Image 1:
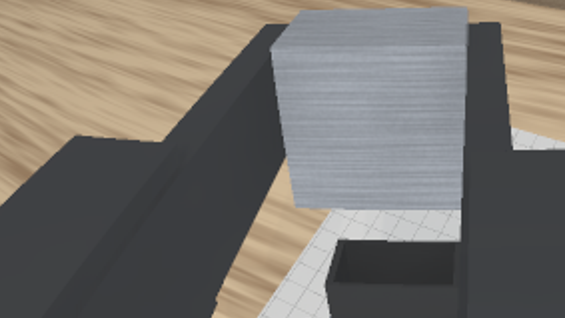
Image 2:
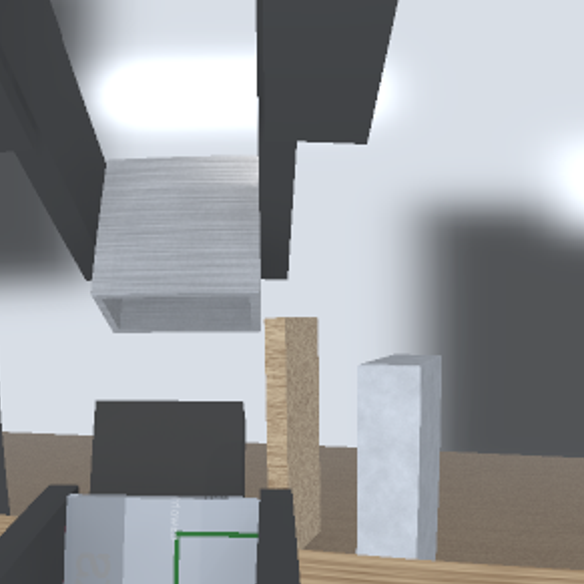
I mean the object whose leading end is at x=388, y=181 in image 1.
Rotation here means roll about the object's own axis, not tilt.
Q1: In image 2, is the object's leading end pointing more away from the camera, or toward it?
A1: toward
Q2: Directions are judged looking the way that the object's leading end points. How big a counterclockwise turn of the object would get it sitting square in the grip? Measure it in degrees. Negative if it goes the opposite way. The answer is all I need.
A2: 0
